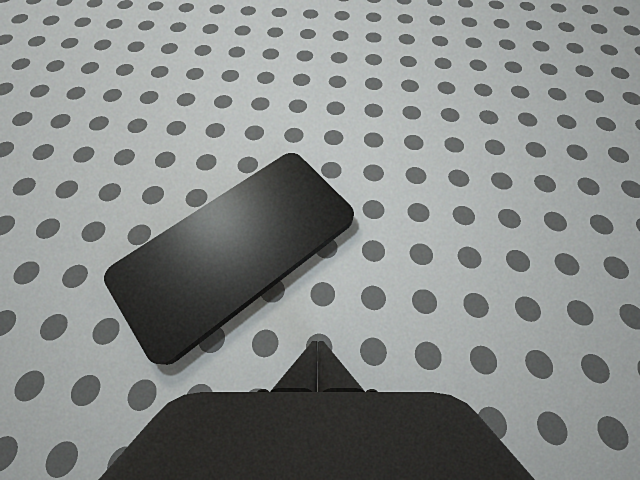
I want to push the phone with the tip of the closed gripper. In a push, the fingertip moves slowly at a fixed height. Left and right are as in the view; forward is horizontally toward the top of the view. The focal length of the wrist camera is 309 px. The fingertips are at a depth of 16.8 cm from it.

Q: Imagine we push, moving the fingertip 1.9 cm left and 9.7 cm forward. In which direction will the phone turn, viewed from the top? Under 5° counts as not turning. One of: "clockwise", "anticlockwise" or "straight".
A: anticlockwise

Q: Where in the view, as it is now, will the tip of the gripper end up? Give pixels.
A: (289, 198)

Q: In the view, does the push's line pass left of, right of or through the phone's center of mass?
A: Right of it
